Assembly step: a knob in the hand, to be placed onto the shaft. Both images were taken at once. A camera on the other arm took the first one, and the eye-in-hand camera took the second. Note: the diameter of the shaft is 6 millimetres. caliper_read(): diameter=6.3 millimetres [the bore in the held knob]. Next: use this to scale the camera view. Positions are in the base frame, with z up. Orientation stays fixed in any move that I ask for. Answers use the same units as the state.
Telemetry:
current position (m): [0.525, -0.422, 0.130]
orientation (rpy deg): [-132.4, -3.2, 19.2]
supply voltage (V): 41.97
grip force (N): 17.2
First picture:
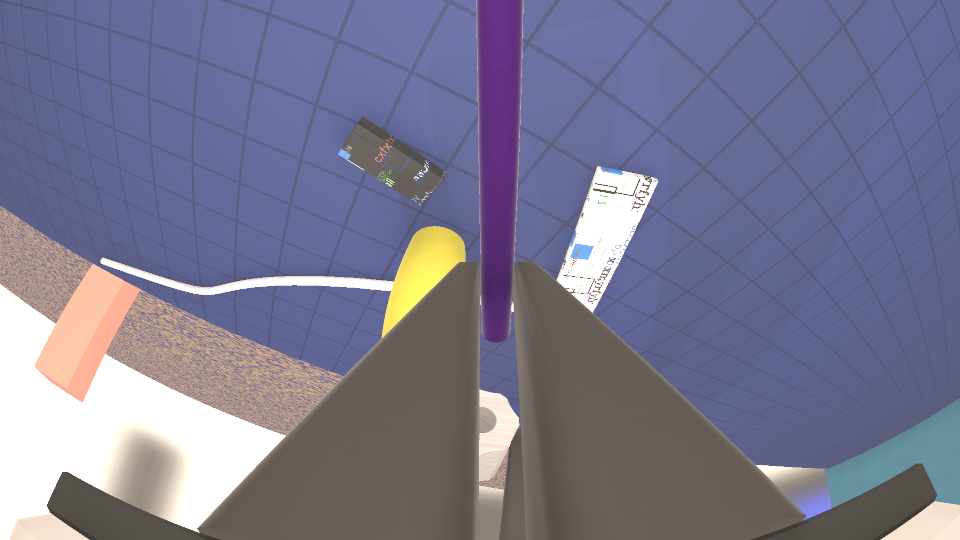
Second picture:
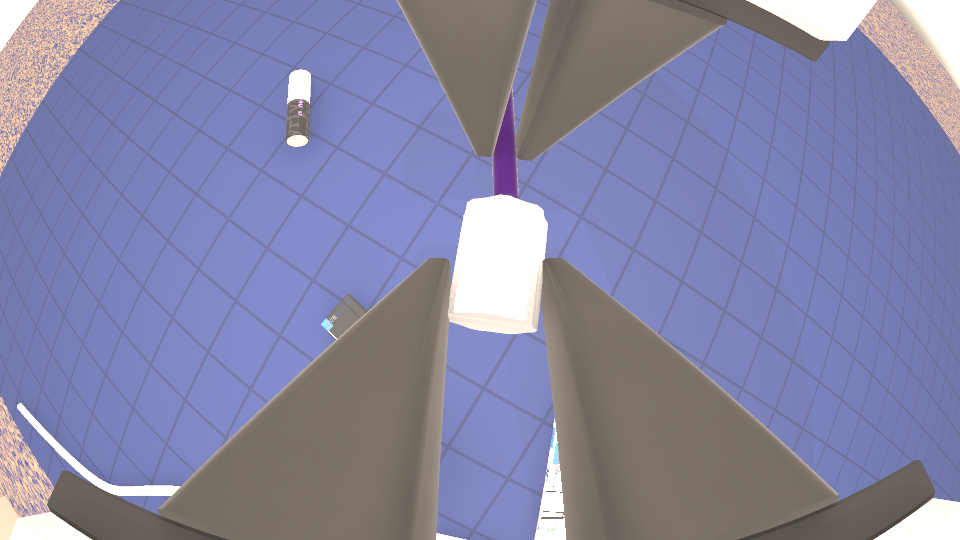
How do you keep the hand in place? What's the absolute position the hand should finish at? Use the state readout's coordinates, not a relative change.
[0.525, -0.422, 0.130]
